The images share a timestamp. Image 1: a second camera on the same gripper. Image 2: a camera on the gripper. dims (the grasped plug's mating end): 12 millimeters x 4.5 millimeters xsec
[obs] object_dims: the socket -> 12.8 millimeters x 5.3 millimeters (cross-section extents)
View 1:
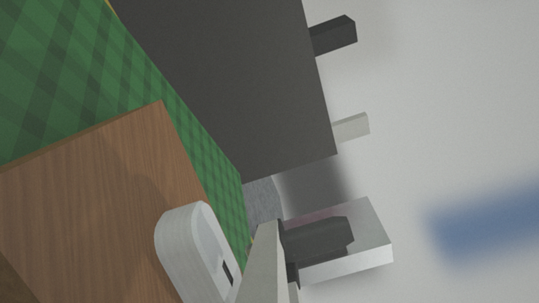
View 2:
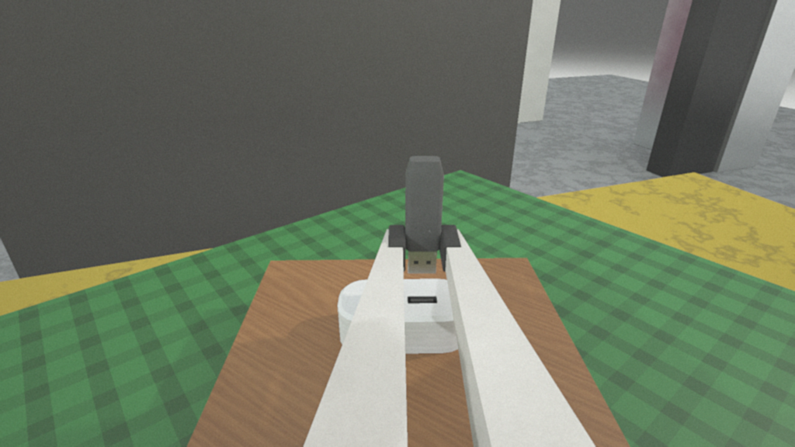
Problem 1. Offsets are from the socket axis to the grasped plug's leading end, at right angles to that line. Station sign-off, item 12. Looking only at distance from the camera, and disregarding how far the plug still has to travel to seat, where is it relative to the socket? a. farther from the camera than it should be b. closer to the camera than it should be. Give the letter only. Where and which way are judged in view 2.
a
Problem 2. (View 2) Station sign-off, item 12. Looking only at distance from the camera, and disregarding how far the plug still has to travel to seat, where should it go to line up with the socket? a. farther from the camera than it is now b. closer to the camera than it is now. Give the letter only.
b
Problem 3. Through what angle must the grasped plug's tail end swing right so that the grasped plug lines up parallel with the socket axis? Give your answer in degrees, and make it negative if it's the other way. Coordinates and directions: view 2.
0
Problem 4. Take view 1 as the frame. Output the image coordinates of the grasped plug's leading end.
[249, 257]
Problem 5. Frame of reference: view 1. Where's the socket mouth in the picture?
[227, 273]
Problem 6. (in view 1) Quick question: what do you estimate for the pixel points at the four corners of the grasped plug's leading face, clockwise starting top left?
[245, 244], [253, 264], [253, 270], [244, 250]
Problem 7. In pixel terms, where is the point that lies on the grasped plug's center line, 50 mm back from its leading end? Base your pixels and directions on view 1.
[349, 228]
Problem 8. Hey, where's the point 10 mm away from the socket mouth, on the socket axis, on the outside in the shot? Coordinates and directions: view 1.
[248, 267]
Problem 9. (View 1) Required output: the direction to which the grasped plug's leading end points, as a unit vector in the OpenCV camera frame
[-0.94, 0.31, 0.11]
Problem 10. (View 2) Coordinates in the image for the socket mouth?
[422, 299]
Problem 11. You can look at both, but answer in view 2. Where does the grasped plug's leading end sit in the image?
[421, 271]
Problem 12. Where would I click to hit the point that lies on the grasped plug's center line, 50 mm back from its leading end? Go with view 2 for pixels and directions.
[425, 159]
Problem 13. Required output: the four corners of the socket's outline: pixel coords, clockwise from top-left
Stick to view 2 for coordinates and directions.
[407, 296], [436, 295], [437, 303], [407, 303]
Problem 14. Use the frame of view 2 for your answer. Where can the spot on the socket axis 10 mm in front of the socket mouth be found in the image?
[422, 280]
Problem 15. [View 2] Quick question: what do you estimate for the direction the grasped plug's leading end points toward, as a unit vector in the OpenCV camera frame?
[0.00, 0.89, 0.45]
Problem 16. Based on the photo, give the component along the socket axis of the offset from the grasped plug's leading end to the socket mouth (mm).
10.3 mm
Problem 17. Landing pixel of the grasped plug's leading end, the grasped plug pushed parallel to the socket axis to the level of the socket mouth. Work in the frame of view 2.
[421, 290]
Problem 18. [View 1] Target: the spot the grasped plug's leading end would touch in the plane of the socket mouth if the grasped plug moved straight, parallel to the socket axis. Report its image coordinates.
[229, 263]
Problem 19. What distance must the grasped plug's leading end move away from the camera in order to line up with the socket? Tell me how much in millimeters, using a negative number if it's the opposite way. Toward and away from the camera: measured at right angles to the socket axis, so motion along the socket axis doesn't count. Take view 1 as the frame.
-5.2
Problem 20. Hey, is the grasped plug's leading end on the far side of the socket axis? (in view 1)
Yes
